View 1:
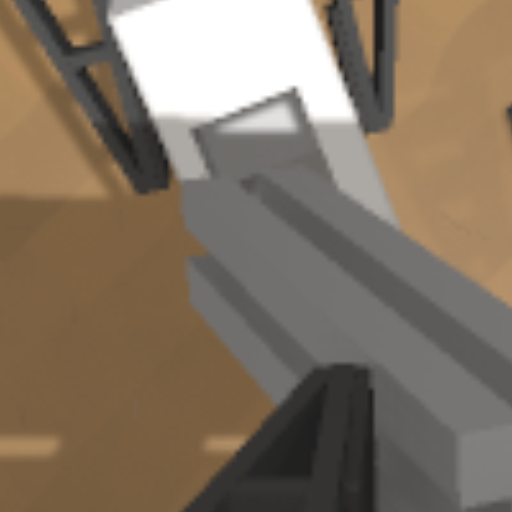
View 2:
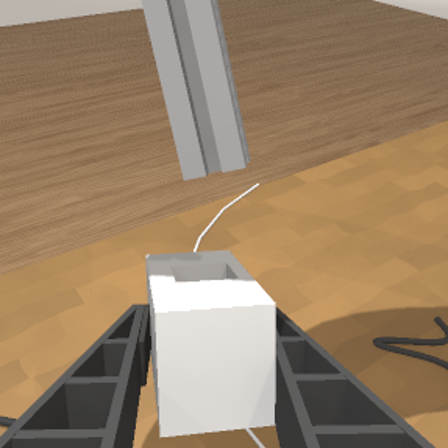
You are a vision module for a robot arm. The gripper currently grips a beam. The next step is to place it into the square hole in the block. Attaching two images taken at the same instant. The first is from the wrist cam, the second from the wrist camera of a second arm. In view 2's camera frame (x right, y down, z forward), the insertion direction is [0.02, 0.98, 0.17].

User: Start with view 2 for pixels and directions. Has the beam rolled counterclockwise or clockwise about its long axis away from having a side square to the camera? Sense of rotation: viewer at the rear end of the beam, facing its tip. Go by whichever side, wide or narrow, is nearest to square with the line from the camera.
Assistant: Clockwise
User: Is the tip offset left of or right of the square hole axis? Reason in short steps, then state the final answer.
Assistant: Tip at x=218, y=169, square hole at x=202, y=272
Gap along the axis ≈ 26.1 mm
Pushed straight in, it lands at x=220, y=270
Its miss has a component of 17.8 px right
Scale that way ≈ 3.89 px/mm
Offset = 17.8 / 3.89 = 4.6 mm
So: Right
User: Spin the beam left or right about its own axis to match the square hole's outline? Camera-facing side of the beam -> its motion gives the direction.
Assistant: Right
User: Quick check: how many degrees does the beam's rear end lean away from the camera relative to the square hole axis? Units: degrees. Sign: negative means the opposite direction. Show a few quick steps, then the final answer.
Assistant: If it were straight, the beam would be seen about 85° from end-on
It's seen about 84° from end-on
Its rear end leans 85 - 84 = 1° closer to the camera, so its tip points farther from the camera
So: -1
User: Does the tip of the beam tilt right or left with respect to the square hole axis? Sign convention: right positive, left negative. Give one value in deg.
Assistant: 11
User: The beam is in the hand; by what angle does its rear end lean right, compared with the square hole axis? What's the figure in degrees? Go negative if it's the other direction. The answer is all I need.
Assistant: -11
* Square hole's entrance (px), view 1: x=264, y=158
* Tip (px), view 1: x=246, y=232
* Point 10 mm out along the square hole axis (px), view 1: x=270, y=179
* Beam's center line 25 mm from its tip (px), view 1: x=307, y=287
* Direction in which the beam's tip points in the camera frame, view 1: [-0.39, -0.16, 0.91]
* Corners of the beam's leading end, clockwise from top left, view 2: x=183, y=180, x=195, y=171, x=250, y=159, x=245, y=167
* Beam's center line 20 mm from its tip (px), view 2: x=200, y=89
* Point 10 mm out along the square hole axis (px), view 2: x=201, y=233
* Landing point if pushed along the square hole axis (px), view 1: x=232, y=171
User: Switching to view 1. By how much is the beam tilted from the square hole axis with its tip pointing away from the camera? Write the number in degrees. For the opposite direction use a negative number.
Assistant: 1
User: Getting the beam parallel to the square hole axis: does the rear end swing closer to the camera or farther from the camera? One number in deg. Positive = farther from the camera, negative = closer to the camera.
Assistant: 1
